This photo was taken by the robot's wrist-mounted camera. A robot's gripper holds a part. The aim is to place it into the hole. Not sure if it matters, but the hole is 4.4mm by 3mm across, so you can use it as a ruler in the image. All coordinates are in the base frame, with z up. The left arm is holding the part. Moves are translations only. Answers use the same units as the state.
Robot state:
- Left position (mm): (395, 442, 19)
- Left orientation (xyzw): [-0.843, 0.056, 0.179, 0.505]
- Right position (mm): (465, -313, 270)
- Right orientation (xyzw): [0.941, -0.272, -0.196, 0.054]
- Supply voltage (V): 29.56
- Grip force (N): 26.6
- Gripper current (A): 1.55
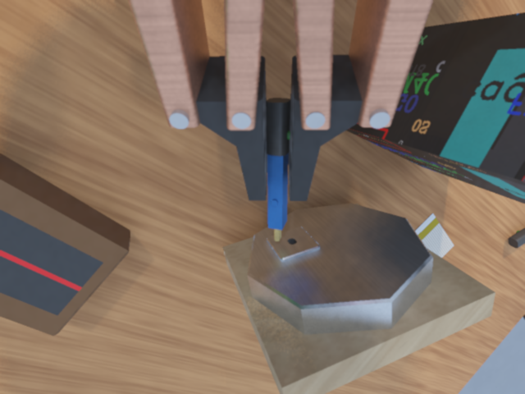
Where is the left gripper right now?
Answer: (395, 442, 19)
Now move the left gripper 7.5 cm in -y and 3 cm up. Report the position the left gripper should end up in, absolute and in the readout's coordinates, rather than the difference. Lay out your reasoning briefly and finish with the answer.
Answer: Now at (395, 442, 19)
Move by (0, -75, 30)
x: 395 + 0 = 395
y: 442 - 75 = 367
z: 19 + 30 = 49
Final answer: (395, 367, 49)
